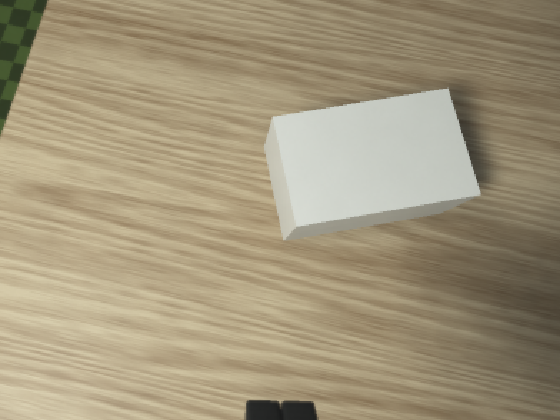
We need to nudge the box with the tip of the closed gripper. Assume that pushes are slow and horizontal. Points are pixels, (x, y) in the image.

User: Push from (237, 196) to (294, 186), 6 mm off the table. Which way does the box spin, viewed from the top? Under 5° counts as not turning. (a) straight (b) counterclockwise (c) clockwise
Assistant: a

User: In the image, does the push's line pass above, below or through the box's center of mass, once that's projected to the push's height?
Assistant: Through it

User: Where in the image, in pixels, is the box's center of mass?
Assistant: (361, 168)
